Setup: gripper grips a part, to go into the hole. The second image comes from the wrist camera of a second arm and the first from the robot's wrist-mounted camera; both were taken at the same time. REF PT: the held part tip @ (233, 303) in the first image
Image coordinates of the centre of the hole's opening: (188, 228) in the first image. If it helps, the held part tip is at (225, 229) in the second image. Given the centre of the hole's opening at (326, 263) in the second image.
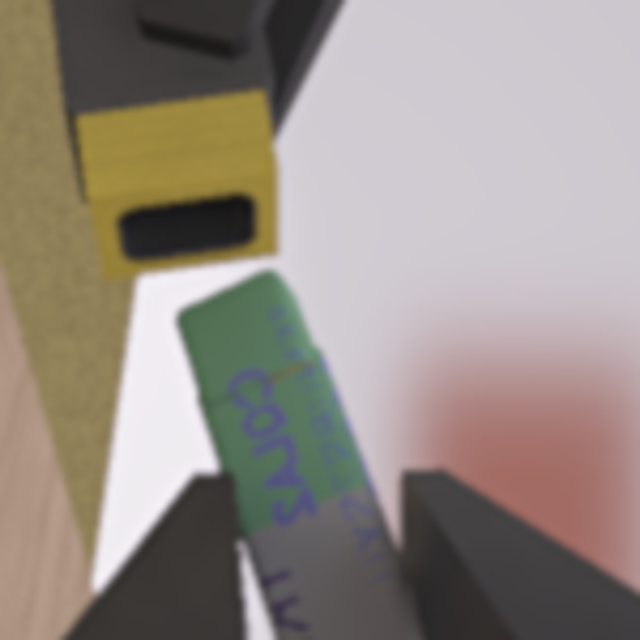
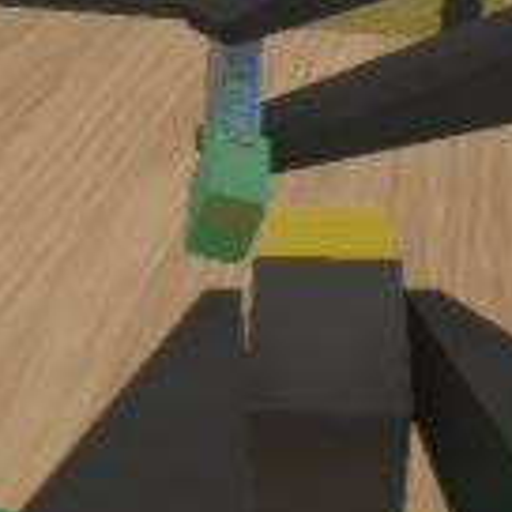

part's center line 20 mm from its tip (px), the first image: (278, 431)
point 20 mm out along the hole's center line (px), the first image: (211, 364)
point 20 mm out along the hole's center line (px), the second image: (326, 186)
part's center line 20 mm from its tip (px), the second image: (229, 143)
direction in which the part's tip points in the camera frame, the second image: [-0.04, 0.71, -0.70]
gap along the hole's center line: 1.8 mm
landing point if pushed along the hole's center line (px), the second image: (224, 237)
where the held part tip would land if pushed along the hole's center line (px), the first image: (231, 292)
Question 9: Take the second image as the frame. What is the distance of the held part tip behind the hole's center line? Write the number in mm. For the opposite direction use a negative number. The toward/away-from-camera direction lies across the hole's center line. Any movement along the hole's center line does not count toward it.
-4.1
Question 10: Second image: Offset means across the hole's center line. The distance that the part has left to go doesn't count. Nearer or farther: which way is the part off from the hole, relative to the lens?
Nearer
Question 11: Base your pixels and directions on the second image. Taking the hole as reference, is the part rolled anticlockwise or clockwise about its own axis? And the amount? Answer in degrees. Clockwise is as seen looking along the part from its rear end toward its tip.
19.5° anticlockwise
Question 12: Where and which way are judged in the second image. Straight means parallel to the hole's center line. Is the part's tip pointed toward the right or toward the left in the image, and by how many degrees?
Toward the right, 1.9°
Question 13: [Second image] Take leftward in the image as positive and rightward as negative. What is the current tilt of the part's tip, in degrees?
-1.9°
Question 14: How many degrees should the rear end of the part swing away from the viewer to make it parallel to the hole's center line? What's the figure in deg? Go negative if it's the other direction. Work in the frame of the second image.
7.9
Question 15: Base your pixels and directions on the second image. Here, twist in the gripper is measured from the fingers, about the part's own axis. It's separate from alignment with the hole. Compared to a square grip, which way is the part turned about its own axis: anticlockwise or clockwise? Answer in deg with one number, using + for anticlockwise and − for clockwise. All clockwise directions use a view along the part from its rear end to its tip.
21.4
